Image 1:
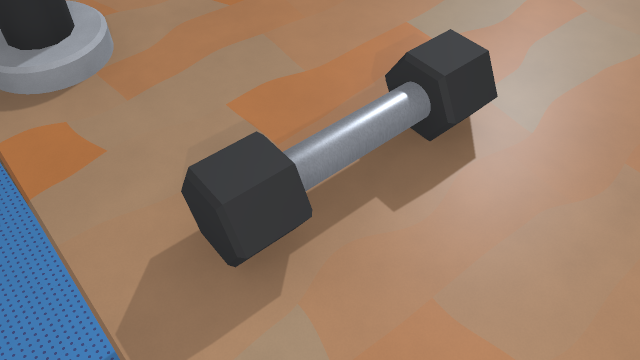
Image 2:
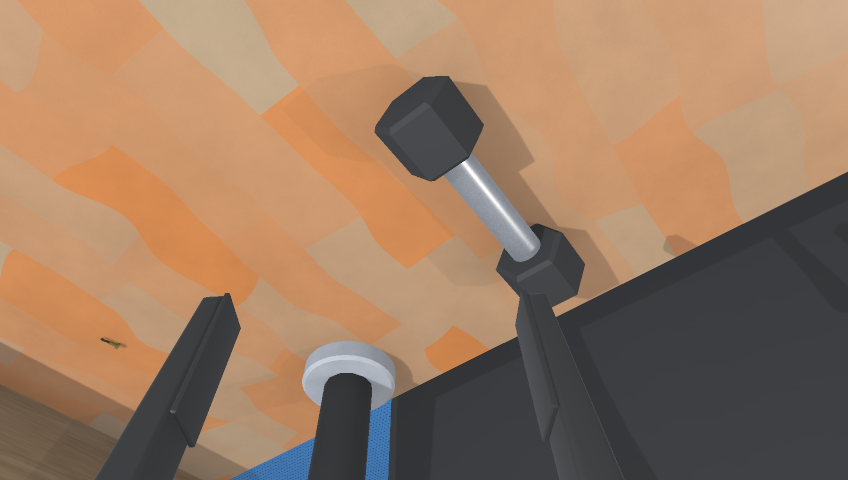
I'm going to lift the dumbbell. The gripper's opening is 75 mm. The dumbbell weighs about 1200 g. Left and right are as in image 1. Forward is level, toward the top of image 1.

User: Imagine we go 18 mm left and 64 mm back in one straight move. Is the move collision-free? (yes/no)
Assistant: yes
